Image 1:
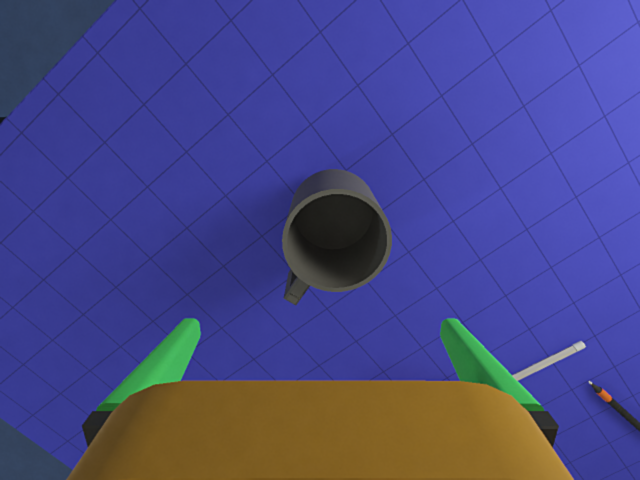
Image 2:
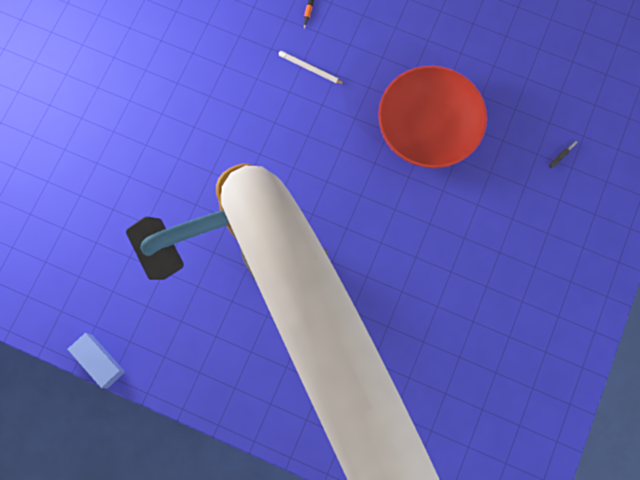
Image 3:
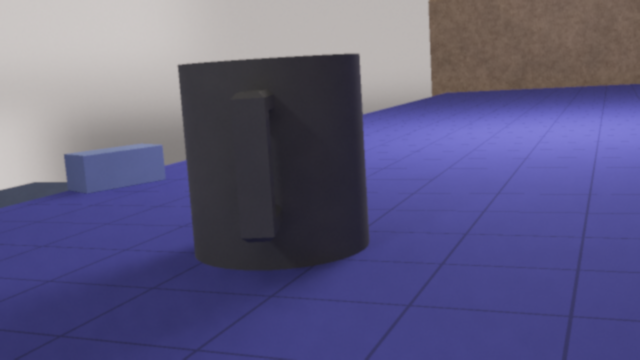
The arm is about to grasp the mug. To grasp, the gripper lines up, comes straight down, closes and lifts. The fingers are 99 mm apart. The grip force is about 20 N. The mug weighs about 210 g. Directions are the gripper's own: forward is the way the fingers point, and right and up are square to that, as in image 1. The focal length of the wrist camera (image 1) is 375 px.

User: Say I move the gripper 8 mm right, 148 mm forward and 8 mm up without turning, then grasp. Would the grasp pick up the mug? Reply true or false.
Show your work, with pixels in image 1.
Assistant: Open fingertips: [267, 211] and [395, 211]
Their height above the table: 57 mm
Way in: clear.
The fingers overlap it by 27 mm from their tips.
Width at the pads: 74 mm
Once gripped, the pads press on it head-on.
Weight: about 210 g
Center of mass: [330, 228], 21 mm horizontally from the middle of where it's gripped
The pads can hold that.
Answer: true

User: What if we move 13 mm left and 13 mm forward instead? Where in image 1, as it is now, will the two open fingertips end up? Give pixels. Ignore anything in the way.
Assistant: [178, 312] and [402, 312]

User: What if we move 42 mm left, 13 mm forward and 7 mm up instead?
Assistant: [111, 297] and [337, 297]
